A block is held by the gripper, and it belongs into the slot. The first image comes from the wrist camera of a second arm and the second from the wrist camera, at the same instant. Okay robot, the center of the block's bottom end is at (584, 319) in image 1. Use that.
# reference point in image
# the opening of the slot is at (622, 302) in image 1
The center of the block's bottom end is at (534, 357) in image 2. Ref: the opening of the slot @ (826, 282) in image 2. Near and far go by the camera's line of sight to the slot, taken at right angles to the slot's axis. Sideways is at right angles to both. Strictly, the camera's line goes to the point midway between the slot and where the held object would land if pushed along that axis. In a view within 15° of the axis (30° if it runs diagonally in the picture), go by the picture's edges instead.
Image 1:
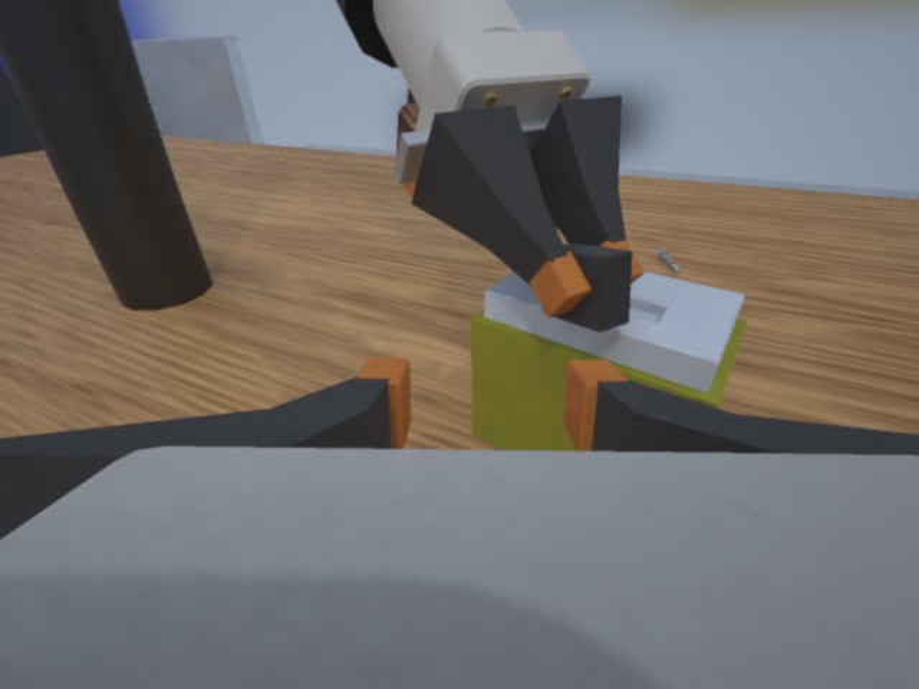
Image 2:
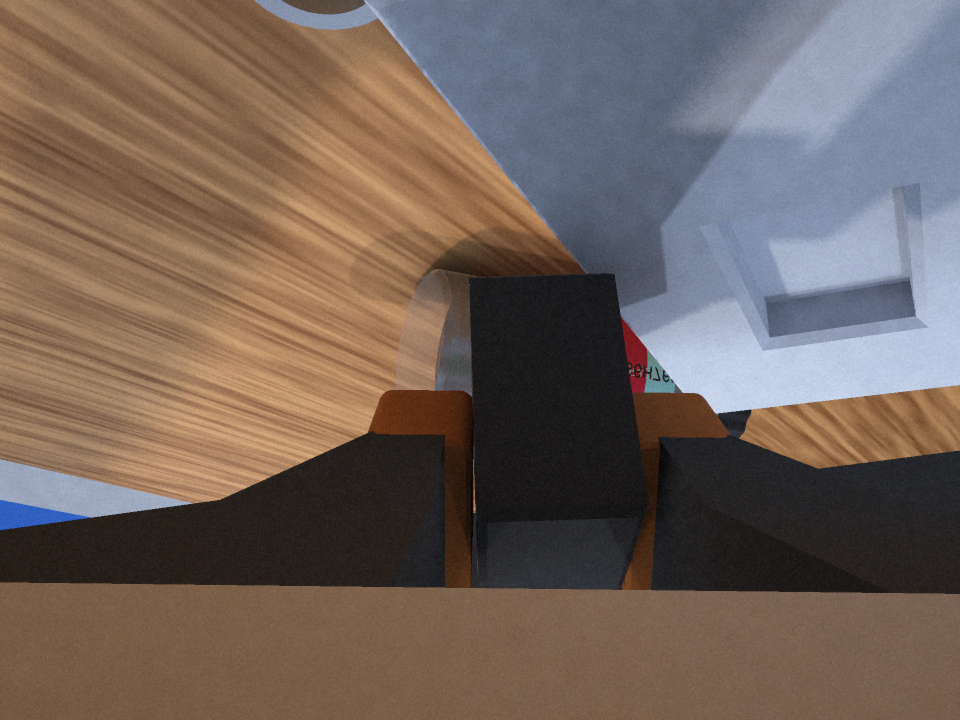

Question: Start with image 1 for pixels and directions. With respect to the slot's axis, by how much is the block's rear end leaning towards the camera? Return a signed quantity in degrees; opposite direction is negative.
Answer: -11
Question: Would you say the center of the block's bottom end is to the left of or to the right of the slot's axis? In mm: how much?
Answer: Left, 13.5 mm
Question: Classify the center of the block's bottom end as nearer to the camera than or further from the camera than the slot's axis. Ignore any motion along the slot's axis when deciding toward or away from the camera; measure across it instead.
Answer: Nearer
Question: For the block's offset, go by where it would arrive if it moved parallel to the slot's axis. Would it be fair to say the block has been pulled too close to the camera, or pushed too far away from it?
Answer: pulled
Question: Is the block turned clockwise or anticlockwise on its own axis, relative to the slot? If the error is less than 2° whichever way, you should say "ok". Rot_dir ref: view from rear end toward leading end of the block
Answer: Clockwise
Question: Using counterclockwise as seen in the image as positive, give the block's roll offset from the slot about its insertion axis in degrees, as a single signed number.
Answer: -25
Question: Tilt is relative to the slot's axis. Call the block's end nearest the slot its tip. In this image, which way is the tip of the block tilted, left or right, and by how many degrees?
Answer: Right, 9 degrees
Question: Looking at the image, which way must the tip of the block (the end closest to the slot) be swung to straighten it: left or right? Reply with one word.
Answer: left
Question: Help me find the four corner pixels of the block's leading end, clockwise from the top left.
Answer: (546, 315), (571, 308), (625, 324), (599, 332)
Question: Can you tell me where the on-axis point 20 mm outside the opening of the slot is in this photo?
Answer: (631, 259)
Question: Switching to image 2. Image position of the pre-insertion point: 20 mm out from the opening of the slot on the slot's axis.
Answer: (850, 465)
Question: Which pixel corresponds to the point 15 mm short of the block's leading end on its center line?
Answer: (544, 475)
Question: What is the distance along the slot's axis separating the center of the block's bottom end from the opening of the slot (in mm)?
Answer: 5.6 mm
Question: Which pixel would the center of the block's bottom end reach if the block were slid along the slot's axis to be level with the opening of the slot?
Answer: (534, 311)
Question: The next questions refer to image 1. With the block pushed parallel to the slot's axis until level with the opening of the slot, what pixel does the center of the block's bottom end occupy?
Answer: (582, 331)
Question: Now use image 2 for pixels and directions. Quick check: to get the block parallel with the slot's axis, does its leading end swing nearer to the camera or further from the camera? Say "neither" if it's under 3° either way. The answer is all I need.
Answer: Nearer
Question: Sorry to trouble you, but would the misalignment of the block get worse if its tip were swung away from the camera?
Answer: Yes
